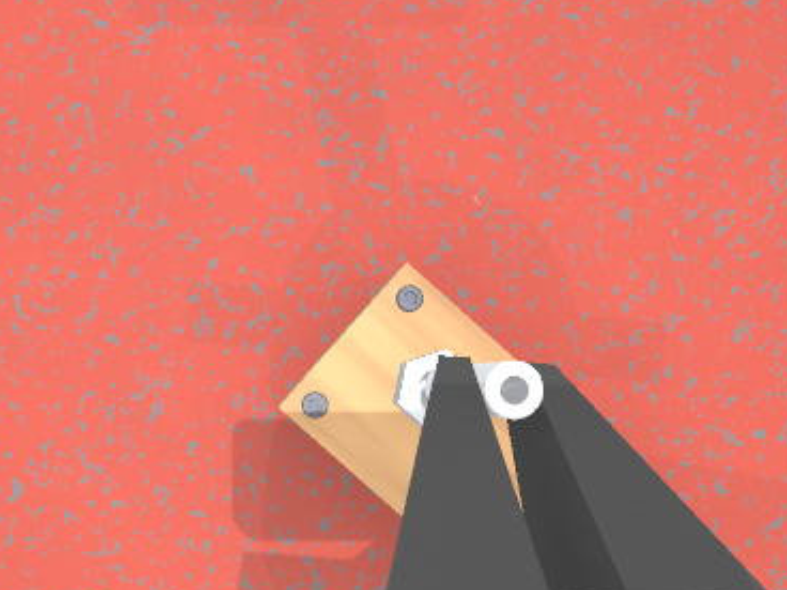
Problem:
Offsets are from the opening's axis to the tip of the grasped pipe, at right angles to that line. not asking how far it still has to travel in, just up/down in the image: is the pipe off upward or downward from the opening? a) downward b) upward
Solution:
b

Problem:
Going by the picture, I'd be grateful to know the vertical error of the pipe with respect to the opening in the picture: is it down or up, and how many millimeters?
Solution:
Up, 0.7 mm
